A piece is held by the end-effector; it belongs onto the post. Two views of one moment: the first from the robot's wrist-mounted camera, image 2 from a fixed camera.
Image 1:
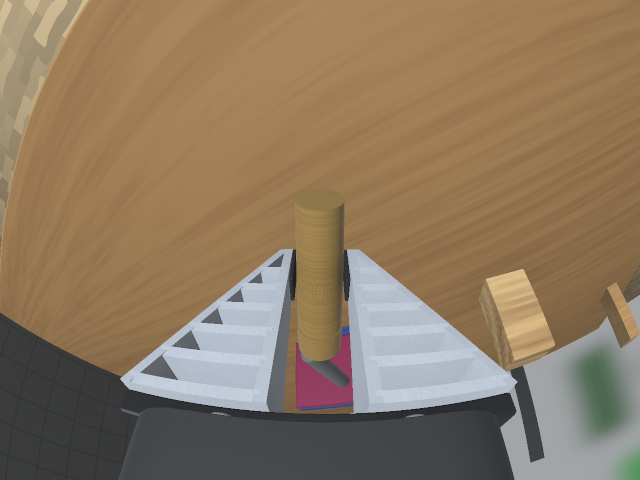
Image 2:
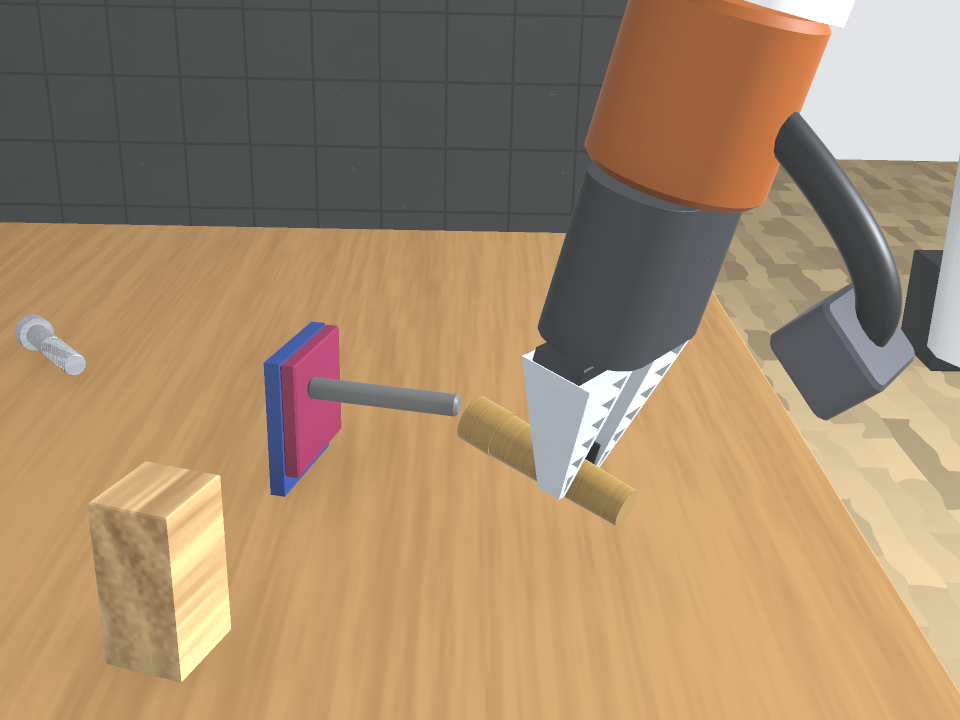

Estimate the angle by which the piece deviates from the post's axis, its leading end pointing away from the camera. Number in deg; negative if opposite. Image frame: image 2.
+12
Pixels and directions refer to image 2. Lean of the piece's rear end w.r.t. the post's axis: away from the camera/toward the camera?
Toward
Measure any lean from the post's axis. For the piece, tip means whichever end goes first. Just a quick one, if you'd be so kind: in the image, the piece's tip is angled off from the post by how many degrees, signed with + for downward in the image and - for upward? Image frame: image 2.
-21°
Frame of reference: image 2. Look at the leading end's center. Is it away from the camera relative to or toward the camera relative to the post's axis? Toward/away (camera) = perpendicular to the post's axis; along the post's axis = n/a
Toward
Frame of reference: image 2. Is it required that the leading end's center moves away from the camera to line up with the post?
Yes
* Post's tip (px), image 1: x=308, y=352
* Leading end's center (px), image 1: x=319, y=344
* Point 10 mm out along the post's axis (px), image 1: x=300, y=345
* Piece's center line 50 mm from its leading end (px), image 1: x=319, y=259
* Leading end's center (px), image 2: x=471, y=417
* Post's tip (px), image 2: x=459, y=405
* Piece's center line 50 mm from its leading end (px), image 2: x=574, y=478
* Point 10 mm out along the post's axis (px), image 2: x=482, y=408
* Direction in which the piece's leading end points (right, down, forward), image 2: [-0.80, -0.45, 0.41]
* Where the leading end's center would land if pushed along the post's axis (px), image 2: x=453, y=415
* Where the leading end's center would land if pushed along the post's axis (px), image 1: x=324, y=349
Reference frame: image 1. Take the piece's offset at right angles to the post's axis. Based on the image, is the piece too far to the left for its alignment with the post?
No
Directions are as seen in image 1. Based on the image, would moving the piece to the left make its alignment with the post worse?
No
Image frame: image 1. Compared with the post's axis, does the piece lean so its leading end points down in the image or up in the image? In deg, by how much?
Down, 15 degrees
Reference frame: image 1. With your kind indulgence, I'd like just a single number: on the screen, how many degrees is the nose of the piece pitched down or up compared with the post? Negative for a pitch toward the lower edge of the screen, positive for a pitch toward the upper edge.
-15°
